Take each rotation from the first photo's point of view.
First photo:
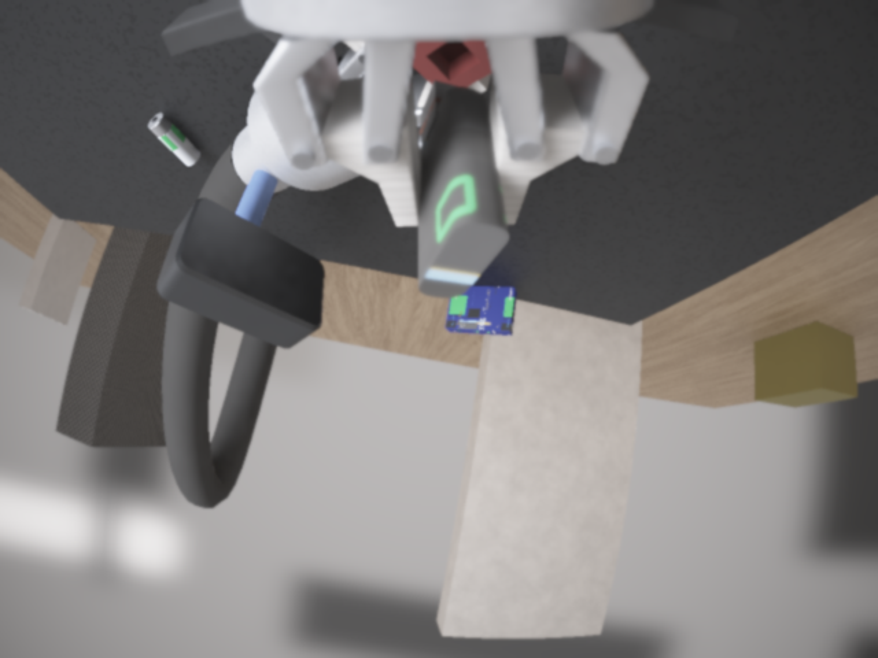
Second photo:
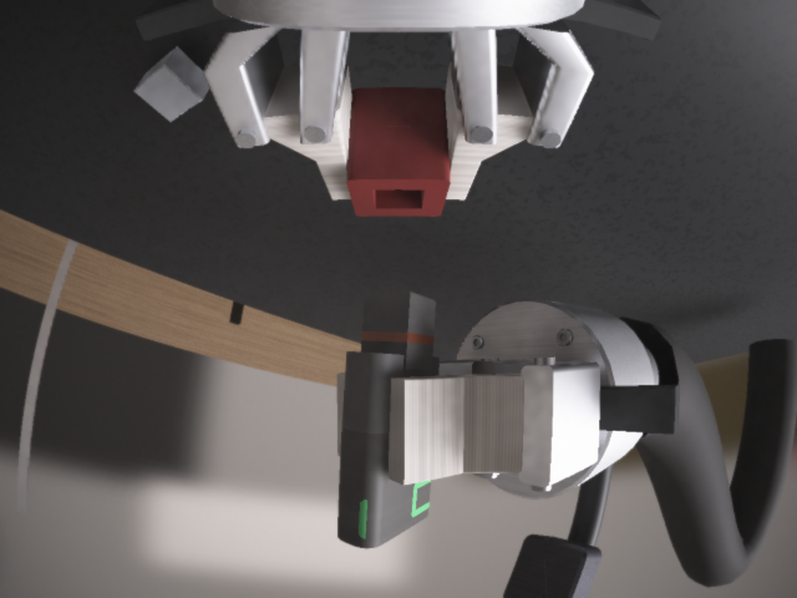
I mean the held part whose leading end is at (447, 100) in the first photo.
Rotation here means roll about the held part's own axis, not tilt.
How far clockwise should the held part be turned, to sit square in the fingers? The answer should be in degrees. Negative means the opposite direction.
-22
